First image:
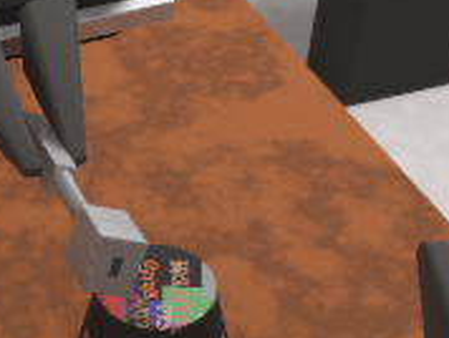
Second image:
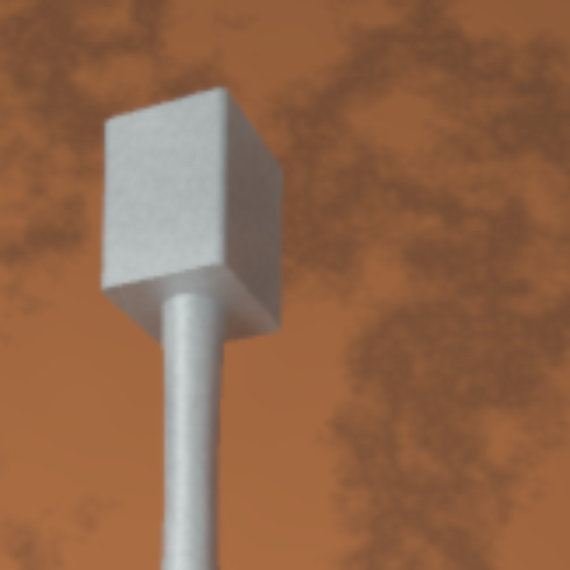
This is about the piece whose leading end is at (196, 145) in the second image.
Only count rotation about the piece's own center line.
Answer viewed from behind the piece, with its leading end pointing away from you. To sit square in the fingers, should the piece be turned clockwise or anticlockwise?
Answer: Clockwise
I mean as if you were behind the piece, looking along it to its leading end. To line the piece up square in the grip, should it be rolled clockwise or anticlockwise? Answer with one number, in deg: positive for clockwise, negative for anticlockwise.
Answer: +25
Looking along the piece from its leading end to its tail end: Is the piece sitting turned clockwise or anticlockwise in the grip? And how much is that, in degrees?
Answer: Clockwise, 25°
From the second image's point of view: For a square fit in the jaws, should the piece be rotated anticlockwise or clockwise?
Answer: Clockwise
